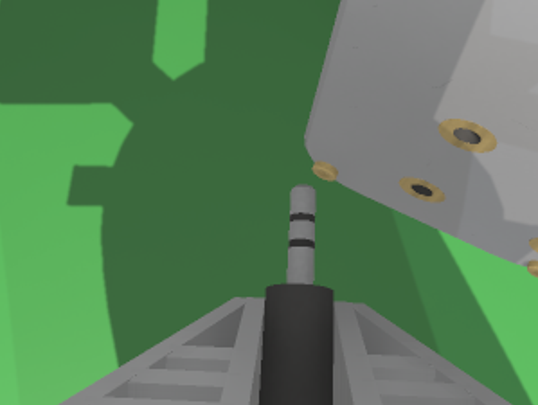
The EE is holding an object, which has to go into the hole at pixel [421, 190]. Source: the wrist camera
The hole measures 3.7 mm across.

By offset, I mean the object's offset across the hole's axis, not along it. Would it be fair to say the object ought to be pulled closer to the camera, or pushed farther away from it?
pushed

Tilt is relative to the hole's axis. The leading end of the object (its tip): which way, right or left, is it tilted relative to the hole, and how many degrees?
Left, 22°

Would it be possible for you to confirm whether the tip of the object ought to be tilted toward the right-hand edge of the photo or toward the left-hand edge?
It ought to be tilted toward the right-hand edge.

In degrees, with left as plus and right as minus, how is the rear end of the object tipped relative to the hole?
-22°

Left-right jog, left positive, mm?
-16.4 mm

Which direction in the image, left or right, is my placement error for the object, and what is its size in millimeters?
Left, 16.4 mm
